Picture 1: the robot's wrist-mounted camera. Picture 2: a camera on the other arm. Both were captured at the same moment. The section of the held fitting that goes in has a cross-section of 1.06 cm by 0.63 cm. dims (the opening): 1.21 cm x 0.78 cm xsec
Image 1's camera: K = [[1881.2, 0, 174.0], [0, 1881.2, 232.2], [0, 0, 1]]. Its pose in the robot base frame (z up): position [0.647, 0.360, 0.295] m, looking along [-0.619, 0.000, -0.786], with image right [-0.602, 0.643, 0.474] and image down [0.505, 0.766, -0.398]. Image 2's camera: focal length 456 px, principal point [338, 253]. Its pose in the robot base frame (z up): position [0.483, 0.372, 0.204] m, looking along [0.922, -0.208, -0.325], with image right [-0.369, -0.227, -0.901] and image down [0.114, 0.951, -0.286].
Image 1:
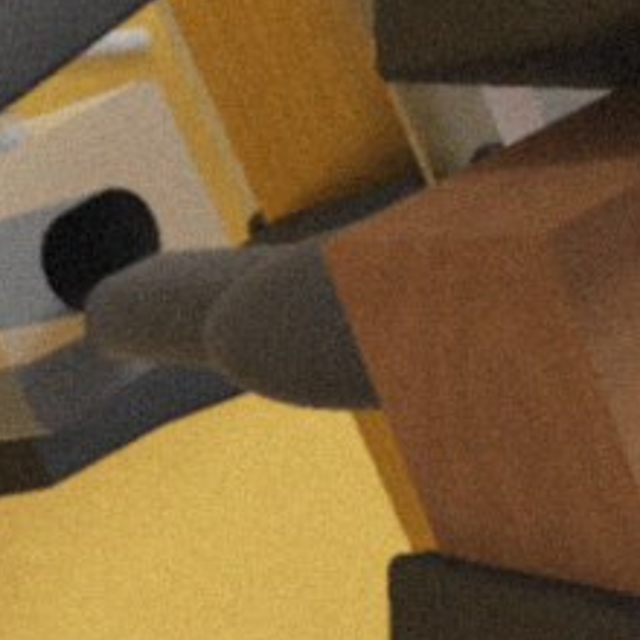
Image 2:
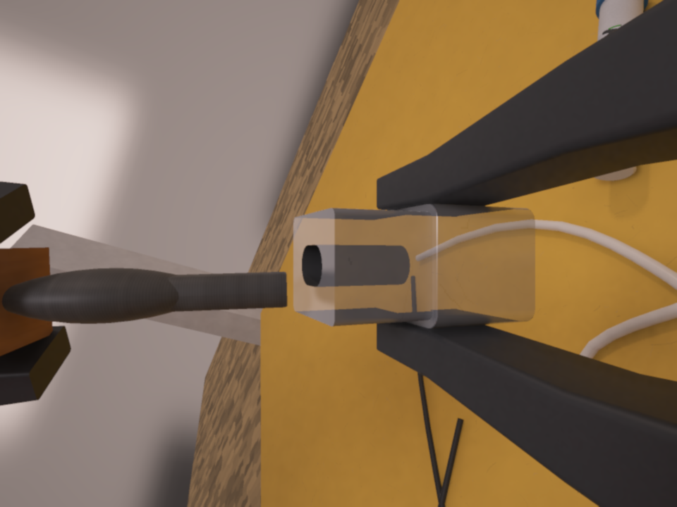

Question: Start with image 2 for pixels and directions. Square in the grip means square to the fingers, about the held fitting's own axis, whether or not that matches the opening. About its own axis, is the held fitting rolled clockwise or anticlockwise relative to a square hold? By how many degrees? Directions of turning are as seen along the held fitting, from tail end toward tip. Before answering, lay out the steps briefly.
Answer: Across its tip, its midline runs from [286, 273] to [287, 304]
Square in the fingers, that would run from [286, 275] to [287, 302]
So it's rolled about 23° anticlockwise
=> Anticlockwise, 23 deg

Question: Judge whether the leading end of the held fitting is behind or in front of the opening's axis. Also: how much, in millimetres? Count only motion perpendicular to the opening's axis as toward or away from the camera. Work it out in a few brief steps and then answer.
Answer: Image 2: tip at [286, 289], opening at [311, 265]
Image 1: tip at [143, 305], opening at [102, 248]
Let g be the gap along the axis, d the offset away from image 2's camera, and s the offset downward in image 2
s ≈ 4.3 mm
In image 2 it looks 4.6 mm out along the axis: 0.95 g + 0.32 d - 0.01 s = 4.6
In image 1 it looks 1.9 mm out along the axis: 0.63 g - 0.75 d + 0.22 s = 1.9
Solving: g = 4.1 mm, d = 2.2 mm
=> Behind, 2.2 mm

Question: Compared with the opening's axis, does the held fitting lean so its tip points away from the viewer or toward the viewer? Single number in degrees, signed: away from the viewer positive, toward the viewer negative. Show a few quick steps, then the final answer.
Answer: If it were straight, the held fitting would be seen about 75° from end-on
It's seen about 89° from end-on
Its tail end leans 89 - 75 = 14° away from the viewer, so its tip points toward the viewer
=> -14

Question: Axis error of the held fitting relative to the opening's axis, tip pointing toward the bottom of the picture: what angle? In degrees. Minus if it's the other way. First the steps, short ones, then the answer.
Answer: Tip at [286, 289]
30 mm back along its center line: [118, 294]
If it were straight, that would be at [108, 294]
The difference has a component of 1.9 px toward the bottom of the picture
At about 5.84 px/mm, that's 1.9 / 5.84 = 0.3 mm
Its tail end leans asin(0.3 / 30) = 1° that way, so its tip points toward the top of the picture
=> -1

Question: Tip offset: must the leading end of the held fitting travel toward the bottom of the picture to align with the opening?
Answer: No

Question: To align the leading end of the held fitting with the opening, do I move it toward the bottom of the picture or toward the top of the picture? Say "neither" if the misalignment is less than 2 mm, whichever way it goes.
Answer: Up
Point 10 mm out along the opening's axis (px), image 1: [187, 227]
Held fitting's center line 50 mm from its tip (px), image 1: [593, 309]
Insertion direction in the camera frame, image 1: [-0.64, 0.16, 0.75]
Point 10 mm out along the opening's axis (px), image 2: [258, 266]
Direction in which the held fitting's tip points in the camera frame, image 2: [0.99, -0.02, 0.12]
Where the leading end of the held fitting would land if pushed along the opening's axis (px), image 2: [308, 288]
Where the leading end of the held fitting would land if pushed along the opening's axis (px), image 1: [108, 312]
